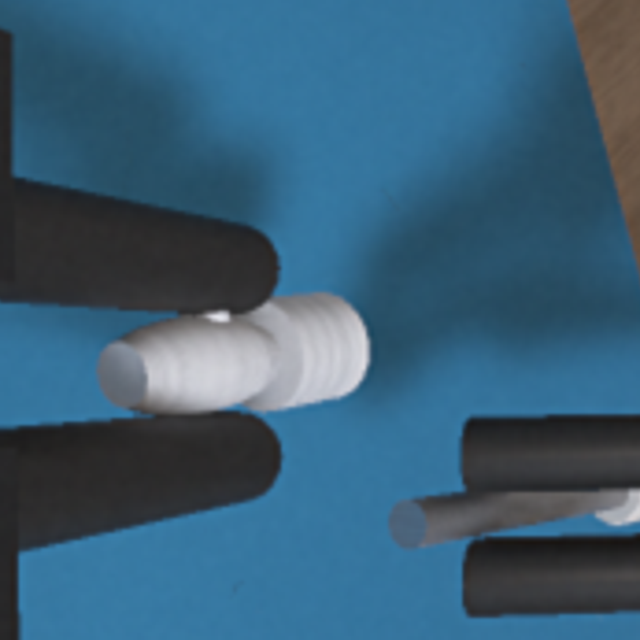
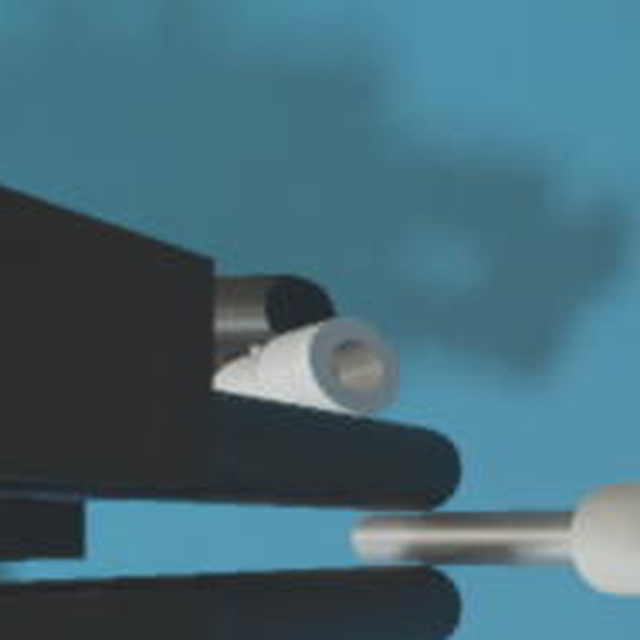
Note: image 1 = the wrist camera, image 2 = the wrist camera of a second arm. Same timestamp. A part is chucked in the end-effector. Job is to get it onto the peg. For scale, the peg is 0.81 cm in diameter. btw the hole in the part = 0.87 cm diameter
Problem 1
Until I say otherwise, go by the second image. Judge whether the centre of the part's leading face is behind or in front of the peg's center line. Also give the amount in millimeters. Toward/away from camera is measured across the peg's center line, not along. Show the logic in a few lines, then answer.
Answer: The second image: leading end at (357,365), peg at (378,538)
The first image: leading end at (326,345), peg at (407,524)
Let g be the gap along the axis, d the offset away from the second image's camera, and s the offset downward in the second image
s ≈ -28.3 mm
In the second image it looks 3.0 mm out along the axis: 0.49 g - 0.86 d - 0.12 s = 3.0
In the first image it looks 7.8 mm out along the axis: 0.71 g + 0.67 d + 0.22 s = 7.8
Solving: g = 12.6 mm, d = 7.6 mm
Answer: behind, 7.6 mm

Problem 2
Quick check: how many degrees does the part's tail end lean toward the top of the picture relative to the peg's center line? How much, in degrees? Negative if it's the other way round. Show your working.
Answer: Leading end at (357,365)
20 mm back along its center line: (283,386)
If it were straight, that would be at (294,374)
The difference has a component of 11.6 px toward the bottom of the picture
At about 5.76 px/mm, that's 11.6 / 5.76 = 2.0 mm
Its tail end leans asin(2.0 / 20) = 6° that way, so its leading end points toward the top of the picture
Answer: -6

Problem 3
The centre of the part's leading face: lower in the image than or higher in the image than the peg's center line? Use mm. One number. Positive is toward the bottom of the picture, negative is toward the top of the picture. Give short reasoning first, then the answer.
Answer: Leading end at (357,365), peg at (378,538)
Gap along the axis ≈ 12.6 mm
Pushed straight on, it lands at (400,359)
Its miss has a component of 176.9 px toward the top of the picture
Scale that way ≈ 6.26 px/mm
Offset = 176.9 / 6.26 = 28.3 mm
Answer: -28.3

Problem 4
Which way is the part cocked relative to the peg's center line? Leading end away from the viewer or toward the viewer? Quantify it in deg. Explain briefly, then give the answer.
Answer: Leading end at (357,365)
20 mm back along its center line: (283,386)
If it were straight, that would be at (294,374)
The difference has a component of 13.4 px toward the viewer
At about 6.04 px/mm, that's 13.4 / 6.04 = 2.2 mm
Its tail end leans asin(2.2 / 20) = 6° that way, so its leading end points away from the viewer
Answer: away, 6°

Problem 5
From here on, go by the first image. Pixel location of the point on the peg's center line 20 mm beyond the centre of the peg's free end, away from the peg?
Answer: (305,542)

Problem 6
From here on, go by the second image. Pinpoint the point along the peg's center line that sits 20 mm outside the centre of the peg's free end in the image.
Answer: (311,538)

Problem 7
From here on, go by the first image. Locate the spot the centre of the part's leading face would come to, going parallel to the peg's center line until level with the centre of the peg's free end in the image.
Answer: (388,345)
